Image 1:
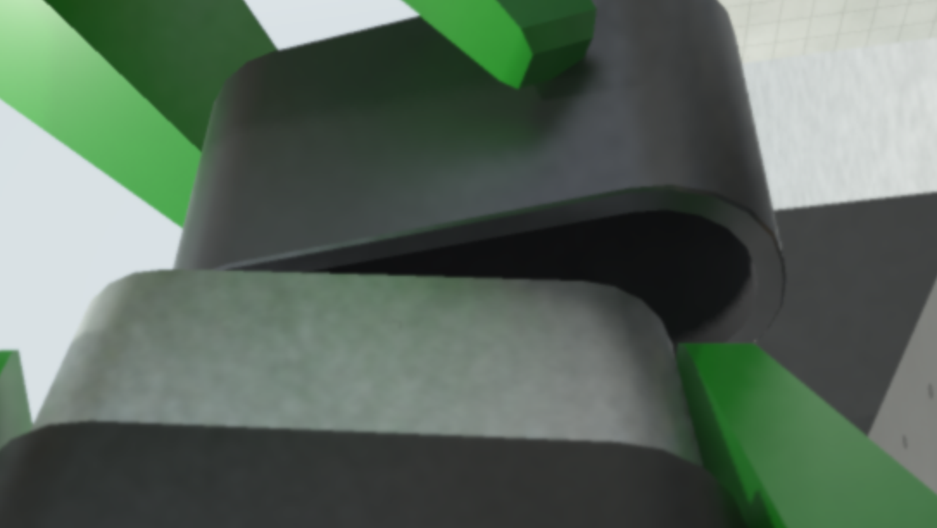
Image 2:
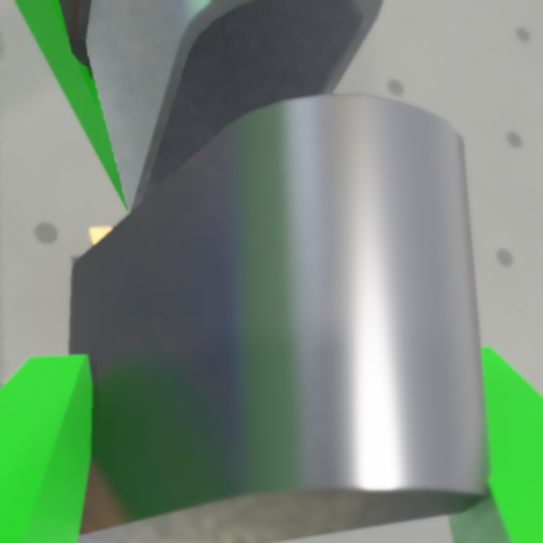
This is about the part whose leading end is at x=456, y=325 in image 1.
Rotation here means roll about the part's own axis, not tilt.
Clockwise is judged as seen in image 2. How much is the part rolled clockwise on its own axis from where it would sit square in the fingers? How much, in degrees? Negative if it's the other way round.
+32
